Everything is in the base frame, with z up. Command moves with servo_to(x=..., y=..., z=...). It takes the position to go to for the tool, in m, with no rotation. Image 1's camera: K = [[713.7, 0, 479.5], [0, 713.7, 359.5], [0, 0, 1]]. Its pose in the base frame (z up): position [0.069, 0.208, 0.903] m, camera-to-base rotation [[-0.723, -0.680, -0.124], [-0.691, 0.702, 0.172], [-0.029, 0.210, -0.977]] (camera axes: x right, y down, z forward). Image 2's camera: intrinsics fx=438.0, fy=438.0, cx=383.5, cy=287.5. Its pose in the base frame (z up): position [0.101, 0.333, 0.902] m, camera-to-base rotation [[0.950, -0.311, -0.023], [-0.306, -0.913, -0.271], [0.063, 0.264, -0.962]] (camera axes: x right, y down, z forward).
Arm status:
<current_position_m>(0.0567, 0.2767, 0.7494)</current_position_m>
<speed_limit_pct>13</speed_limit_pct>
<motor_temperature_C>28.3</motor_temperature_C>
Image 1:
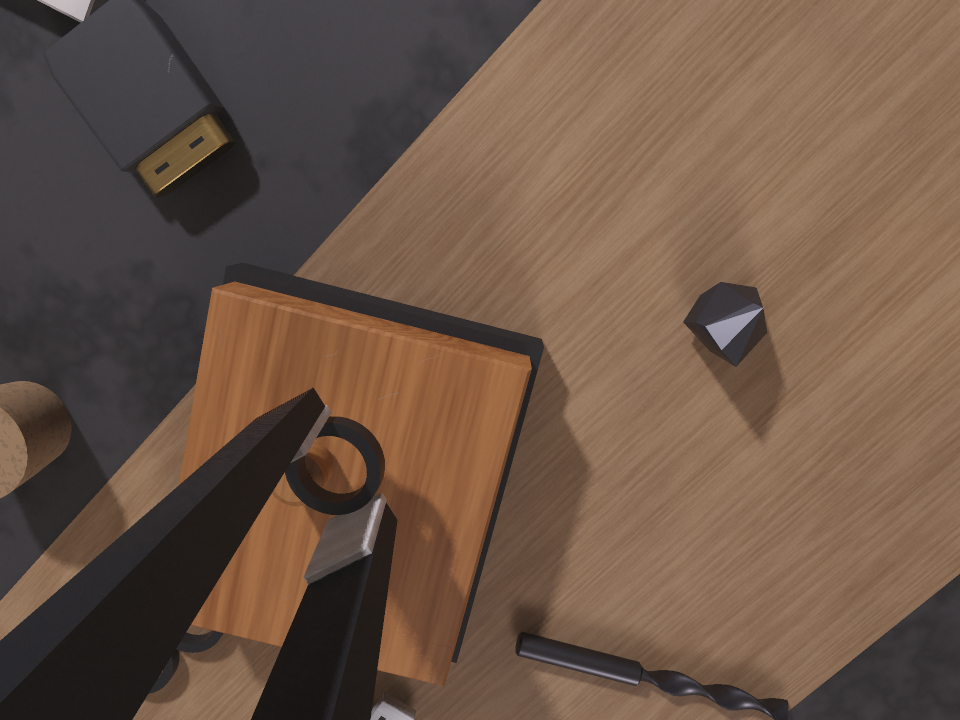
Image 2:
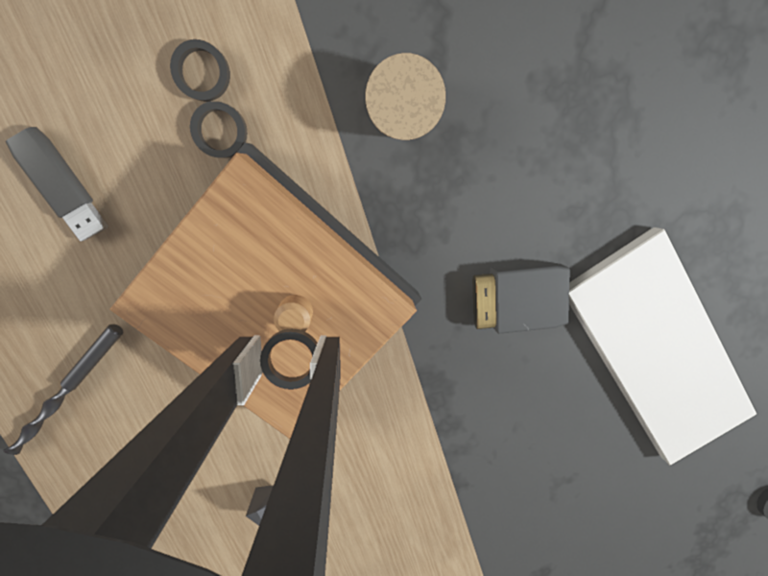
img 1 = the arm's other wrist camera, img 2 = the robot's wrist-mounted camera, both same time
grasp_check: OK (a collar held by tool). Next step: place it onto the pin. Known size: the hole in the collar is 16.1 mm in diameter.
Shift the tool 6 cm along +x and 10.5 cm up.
servo_to(x=0.1167, y=0.2767, z=0.8544)
